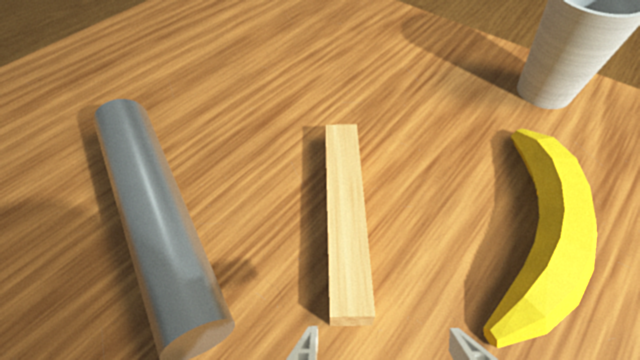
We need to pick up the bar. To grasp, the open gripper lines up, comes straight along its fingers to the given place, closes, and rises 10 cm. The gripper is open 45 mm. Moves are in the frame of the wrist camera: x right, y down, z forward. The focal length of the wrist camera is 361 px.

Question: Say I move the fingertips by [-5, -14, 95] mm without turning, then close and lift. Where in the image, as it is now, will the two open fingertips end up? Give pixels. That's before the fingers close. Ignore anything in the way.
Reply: [310, 246] and [384, 247]

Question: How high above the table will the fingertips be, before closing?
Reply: 12 mm

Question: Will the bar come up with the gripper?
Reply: Yes

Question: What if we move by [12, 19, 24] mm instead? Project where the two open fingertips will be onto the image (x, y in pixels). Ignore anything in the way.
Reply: [347, 358] and [457, 359]

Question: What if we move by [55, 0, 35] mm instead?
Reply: [442, 303] and [546, 304]

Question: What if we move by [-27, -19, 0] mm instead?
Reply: [239, 281] and [370, 282]
